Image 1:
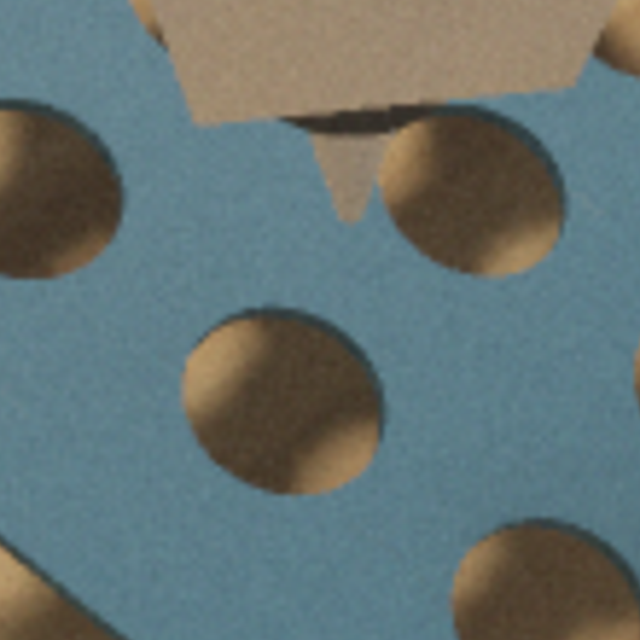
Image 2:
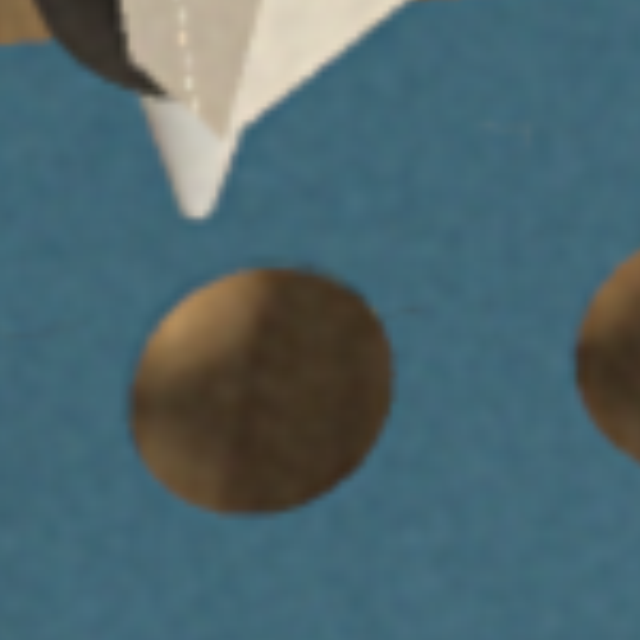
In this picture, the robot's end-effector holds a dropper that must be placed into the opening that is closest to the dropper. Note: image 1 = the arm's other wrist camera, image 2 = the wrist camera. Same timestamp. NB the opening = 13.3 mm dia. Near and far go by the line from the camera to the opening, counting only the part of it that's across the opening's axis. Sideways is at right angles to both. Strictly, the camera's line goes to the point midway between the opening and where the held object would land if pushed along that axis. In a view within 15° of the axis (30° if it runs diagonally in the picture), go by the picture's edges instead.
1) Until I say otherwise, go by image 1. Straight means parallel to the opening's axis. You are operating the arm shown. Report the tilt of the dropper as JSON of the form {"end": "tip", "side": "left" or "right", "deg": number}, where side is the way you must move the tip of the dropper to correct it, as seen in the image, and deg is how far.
{"end": "tip", "side": "left", "deg": 14}
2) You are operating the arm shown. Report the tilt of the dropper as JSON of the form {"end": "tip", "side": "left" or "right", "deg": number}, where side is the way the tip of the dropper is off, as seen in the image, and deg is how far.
{"end": "tip", "side": "right", "deg": 14}
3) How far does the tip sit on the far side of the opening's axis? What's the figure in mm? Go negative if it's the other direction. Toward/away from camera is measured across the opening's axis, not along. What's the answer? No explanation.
0
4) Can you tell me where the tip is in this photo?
[350, 211]
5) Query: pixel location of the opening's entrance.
[285, 399]
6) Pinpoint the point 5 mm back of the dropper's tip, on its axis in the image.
[350, 164]
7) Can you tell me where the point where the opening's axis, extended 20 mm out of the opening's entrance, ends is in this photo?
[369, 249]
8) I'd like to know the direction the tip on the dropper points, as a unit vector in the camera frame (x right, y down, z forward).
[0.00, 0.45, 0.89]
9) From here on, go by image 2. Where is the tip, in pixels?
[196, 202]
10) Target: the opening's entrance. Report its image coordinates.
[258, 385]
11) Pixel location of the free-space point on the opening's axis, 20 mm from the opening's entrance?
[160, 221]
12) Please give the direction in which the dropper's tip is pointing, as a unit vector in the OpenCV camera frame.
[0.00, 0.45, 0.89]
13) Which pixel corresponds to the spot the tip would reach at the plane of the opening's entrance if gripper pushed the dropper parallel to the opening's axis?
[298, 382]
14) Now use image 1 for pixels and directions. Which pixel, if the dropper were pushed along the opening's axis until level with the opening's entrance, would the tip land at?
[261, 379]
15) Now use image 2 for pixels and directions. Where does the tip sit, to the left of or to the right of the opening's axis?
right
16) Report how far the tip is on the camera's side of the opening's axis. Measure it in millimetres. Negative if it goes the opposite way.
1
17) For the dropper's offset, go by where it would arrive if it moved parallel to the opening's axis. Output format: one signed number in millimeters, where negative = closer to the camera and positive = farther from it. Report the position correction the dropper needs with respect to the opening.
1
